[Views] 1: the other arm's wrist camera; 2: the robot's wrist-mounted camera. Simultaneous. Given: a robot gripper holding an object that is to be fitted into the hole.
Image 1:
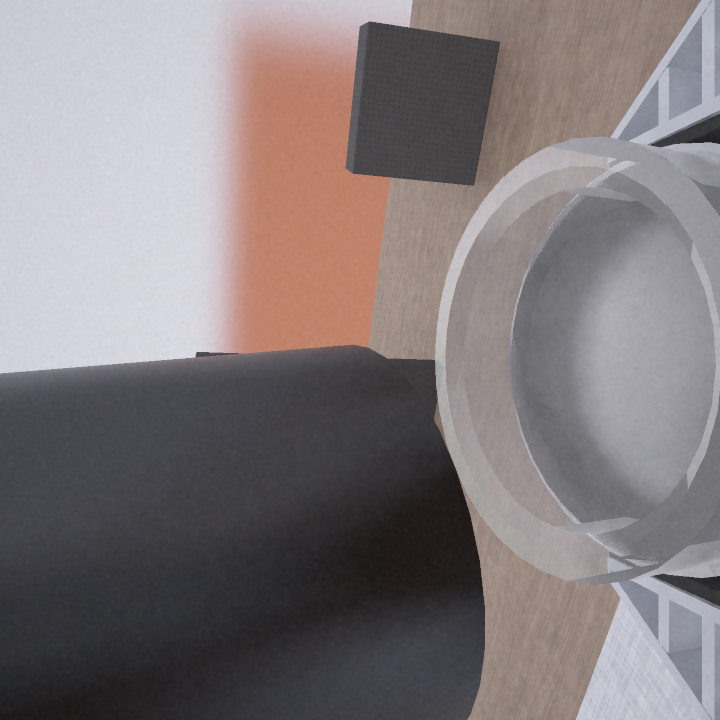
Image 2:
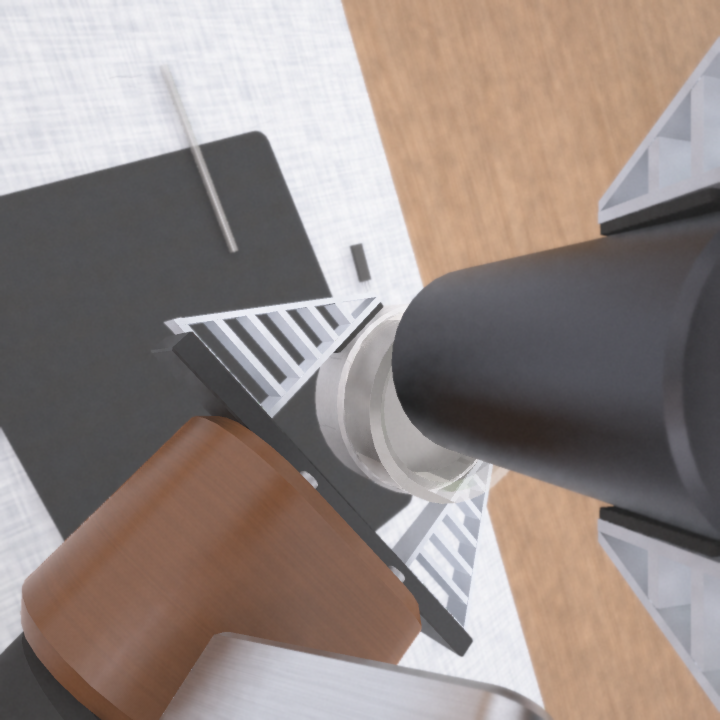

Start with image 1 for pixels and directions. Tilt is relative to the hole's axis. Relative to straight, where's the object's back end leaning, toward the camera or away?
It's leaning toward the camera.
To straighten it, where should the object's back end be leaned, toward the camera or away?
It should be leaned away from the camera.
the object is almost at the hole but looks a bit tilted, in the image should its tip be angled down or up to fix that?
its tip should be angled down.
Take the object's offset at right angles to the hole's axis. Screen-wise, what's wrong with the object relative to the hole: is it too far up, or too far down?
It's too far down on the screen.
